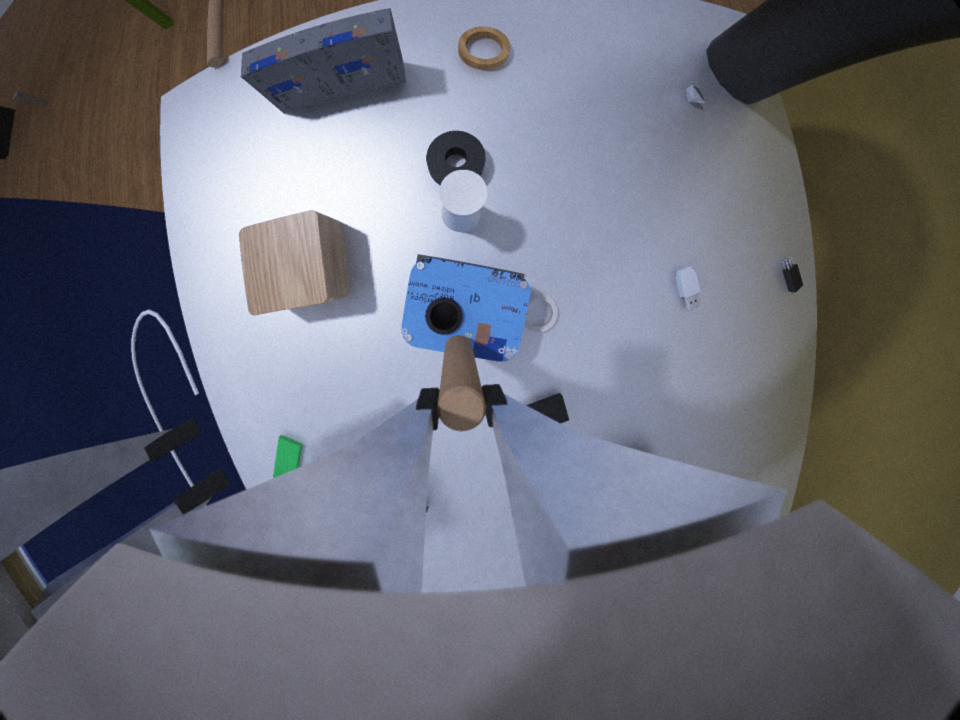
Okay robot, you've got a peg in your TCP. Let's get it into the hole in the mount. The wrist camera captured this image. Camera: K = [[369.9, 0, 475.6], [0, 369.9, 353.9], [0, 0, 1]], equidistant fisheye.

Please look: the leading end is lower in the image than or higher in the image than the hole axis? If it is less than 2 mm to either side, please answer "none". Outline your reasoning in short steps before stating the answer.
Leading end at (458, 348), hole at (443, 316)
Gap along the axis ≈ 3.3 mm
Pushed straight in, it lands at (458, 347)
Its miss has a component of 31.1 px toward the bottom of the picture
Scale that way ≈ 1.64 px/mm
Offset = 31.1 / 1.64 = 19.0 mm
Answer: Lower
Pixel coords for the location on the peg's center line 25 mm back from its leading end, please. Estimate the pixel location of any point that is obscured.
(458, 358)
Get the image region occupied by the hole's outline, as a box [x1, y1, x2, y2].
[429, 302, 457, 330]
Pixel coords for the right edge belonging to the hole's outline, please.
(457, 316)
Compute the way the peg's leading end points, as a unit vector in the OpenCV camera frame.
[-0.06, -0.22, 0.97]
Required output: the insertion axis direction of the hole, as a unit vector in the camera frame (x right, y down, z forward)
[-0.06, -0.22, 0.97]
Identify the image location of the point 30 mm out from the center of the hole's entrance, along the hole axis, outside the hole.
(442, 323)
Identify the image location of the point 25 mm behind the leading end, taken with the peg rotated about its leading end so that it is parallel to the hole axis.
(459, 358)
